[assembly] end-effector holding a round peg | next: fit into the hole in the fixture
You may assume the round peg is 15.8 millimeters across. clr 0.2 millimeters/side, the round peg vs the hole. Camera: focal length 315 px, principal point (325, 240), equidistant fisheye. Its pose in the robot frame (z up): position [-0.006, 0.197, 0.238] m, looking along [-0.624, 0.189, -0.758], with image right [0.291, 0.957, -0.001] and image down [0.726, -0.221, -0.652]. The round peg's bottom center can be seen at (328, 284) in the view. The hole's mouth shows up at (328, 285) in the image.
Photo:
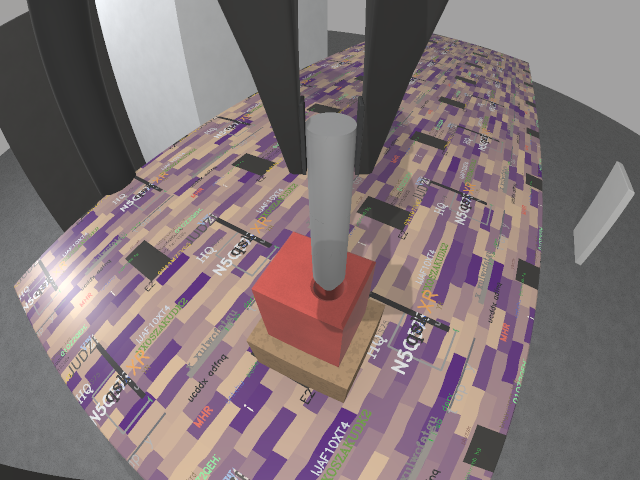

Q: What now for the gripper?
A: It's lined up and straight, so guide it straight in.

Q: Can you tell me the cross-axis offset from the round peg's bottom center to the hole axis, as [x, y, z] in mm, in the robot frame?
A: [0.1, 0.0, 0.0]

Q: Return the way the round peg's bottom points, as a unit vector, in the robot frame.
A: [-0.01, 0.00, -1.00]

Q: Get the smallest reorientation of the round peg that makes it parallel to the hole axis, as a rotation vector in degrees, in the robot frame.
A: [0, 0, 0]

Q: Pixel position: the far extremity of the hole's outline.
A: (329, 272)

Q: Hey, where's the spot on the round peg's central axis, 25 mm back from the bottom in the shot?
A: (329, 254)

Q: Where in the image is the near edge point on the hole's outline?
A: (328, 299)

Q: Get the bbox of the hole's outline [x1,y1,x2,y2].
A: [313, 272, 344, 299]

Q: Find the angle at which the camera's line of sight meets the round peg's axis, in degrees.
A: 32 degrees

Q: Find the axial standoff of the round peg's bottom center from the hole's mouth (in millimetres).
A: 1.0 mm

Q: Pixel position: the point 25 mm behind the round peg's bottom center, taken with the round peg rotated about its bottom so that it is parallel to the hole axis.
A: (329, 254)

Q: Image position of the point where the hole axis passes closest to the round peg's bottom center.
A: (328, 284)

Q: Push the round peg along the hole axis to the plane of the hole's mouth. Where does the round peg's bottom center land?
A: (328, 285)
